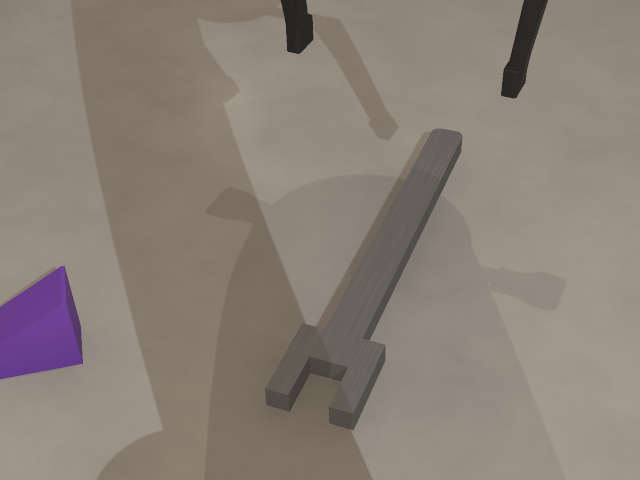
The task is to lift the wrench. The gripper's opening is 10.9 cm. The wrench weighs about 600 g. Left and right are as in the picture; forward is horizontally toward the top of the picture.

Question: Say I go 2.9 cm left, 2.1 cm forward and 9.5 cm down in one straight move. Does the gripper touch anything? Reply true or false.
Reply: false
